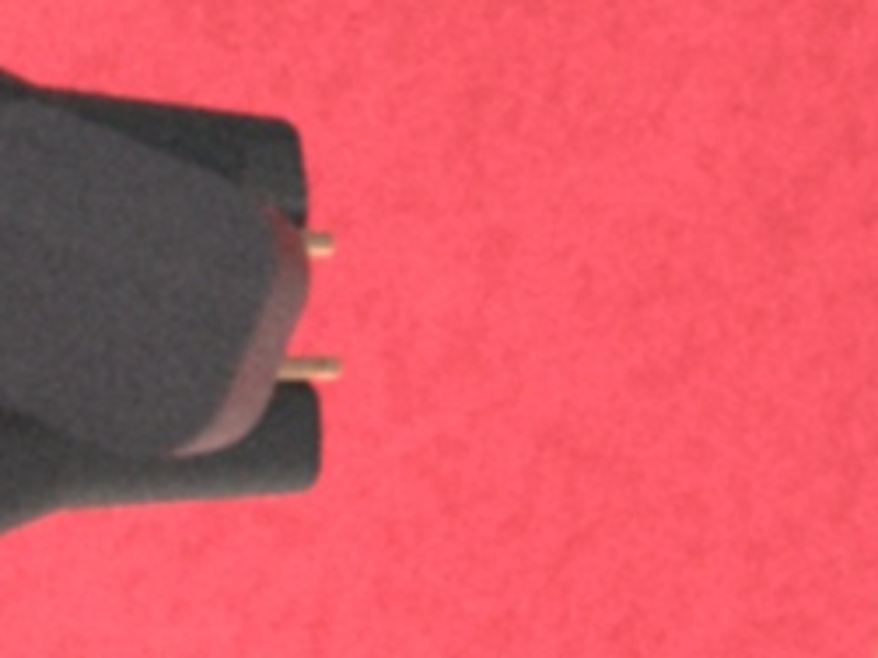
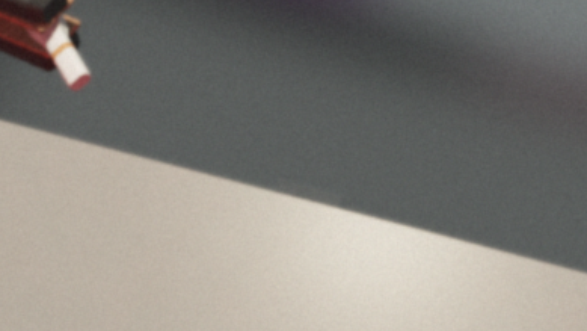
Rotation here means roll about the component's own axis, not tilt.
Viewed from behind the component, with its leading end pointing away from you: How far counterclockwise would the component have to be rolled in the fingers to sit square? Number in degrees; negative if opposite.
26
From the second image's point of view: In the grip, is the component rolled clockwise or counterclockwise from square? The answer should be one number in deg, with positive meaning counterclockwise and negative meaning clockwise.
26
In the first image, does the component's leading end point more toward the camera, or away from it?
away
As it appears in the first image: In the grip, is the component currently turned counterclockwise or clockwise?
clockwise
